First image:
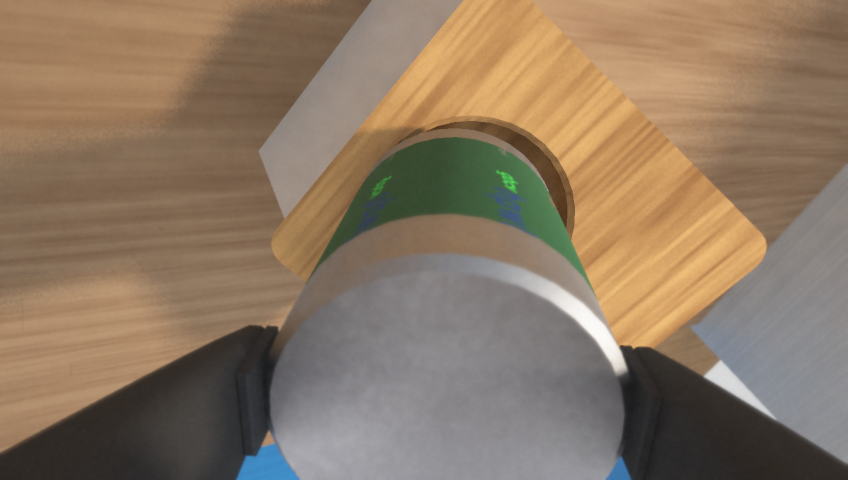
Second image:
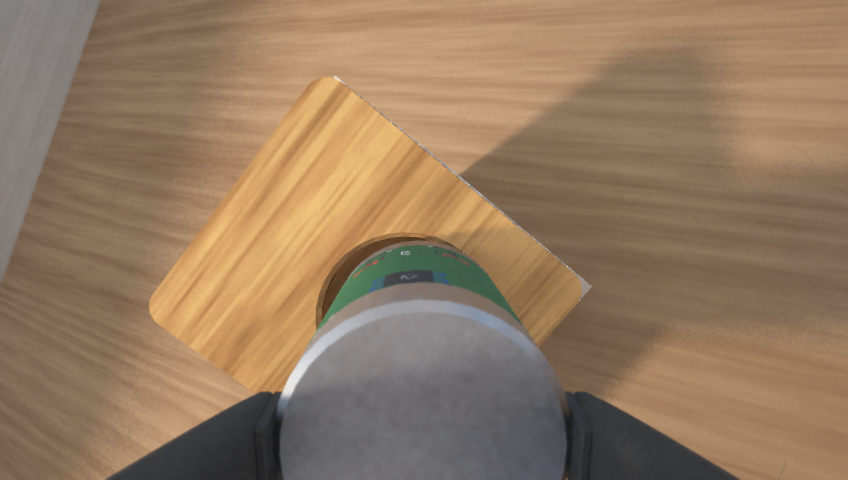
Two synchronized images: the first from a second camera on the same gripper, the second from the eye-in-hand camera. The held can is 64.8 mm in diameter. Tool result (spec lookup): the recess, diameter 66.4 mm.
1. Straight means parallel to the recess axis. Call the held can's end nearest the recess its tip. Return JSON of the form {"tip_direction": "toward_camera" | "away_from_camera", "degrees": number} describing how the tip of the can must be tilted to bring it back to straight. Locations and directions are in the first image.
{"tip_direction": "away_from_camera", "degrees": 3}
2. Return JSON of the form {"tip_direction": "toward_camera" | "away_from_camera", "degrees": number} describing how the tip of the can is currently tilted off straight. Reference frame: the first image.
{"tip_direction": "toward_camera", "degrees": 3}
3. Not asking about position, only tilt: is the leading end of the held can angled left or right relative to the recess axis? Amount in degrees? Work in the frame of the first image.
1 degree right
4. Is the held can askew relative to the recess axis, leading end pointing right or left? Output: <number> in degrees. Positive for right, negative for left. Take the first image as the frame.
1
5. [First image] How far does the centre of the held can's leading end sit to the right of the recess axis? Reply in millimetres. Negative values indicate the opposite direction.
-5
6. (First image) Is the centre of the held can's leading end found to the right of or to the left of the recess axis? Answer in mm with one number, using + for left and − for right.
5
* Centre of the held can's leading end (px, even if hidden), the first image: (452, 224)
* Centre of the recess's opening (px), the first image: (468, 222)
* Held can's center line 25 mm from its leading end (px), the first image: (451, 258)
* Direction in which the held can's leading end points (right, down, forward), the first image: [0.07, -0.41, 0.91]
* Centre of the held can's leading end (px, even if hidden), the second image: (419, 323)
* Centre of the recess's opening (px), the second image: (406, 321)
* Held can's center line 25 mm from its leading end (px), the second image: (419, 345)
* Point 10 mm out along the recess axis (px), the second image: (405, 330)
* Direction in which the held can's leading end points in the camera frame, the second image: [-0.02, -0.14, 0.99]
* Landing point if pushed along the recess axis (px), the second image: (419, 320)
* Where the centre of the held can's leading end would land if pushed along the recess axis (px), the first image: (452, 221)
